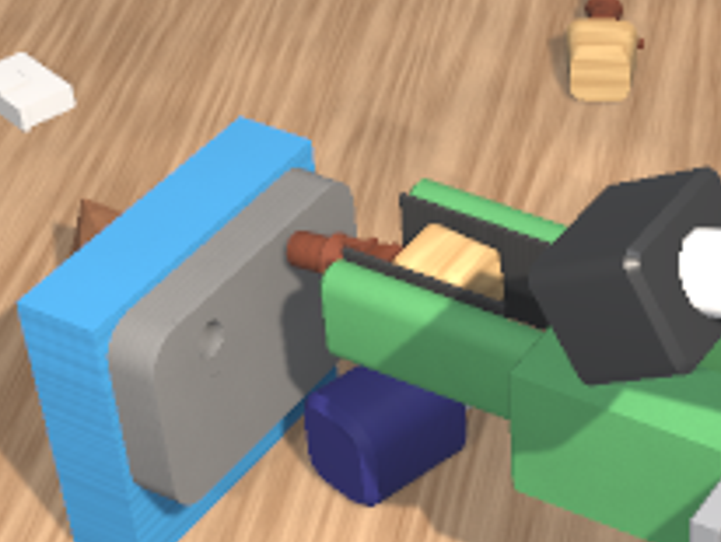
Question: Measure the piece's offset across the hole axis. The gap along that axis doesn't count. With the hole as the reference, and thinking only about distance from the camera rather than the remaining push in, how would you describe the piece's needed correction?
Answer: Closer to the camera

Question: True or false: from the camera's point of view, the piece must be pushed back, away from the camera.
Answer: False

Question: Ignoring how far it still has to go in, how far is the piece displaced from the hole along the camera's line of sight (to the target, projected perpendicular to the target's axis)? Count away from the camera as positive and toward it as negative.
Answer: +17.0 mm

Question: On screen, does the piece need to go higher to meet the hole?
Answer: No

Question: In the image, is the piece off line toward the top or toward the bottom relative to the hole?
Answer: Toward the top
